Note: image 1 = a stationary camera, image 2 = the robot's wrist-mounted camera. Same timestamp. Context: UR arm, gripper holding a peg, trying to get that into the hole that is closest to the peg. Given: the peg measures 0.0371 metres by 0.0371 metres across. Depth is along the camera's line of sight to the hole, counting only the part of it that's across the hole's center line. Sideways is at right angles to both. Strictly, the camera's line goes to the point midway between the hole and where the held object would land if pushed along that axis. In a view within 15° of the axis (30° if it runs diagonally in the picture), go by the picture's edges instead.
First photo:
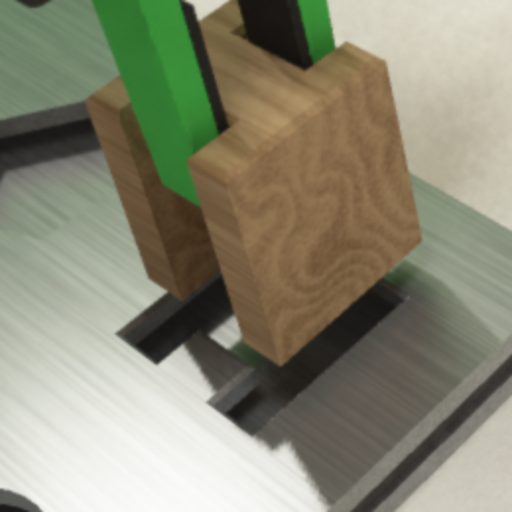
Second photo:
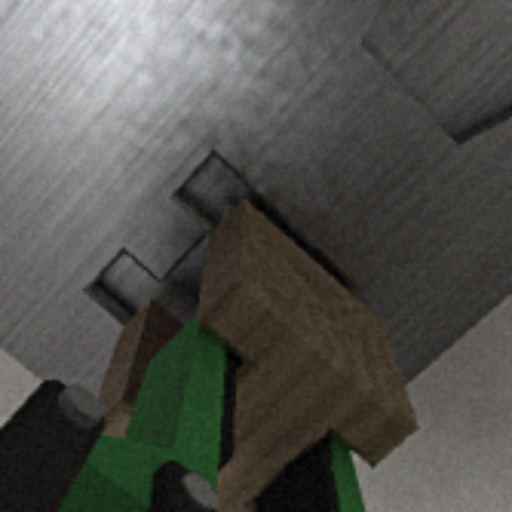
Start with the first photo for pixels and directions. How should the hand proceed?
Shift the peg 7 mm left and 4 mm closer to the camera. Then guide it straight in.
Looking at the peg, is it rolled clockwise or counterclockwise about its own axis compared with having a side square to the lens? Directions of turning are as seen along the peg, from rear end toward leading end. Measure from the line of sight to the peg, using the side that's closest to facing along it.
Counterclockwise
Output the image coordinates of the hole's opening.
(263, 314)
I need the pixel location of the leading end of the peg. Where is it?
(287, 264)
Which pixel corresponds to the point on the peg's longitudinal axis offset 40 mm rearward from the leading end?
(243, 108)
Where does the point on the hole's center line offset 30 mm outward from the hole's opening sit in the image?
(227, 204)
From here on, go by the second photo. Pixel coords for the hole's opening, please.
(219, 288)
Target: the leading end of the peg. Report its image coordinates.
(249, 324)
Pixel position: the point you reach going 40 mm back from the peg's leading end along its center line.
(249, 414)
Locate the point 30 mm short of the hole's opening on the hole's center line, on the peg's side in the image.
(211, 342)
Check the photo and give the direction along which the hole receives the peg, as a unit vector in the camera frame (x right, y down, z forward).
[0.04, -0.40, 0.92]
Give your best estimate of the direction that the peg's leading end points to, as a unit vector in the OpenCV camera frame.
[0.03, -0.41, 0.91]
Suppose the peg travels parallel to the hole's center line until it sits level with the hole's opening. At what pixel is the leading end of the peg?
(250, 313)
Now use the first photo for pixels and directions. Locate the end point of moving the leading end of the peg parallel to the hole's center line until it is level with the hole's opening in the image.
(294, 286)
